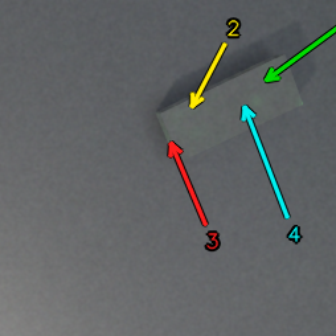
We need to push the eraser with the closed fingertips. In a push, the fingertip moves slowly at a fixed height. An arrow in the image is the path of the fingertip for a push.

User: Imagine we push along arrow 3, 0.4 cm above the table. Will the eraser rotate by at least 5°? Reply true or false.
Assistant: true
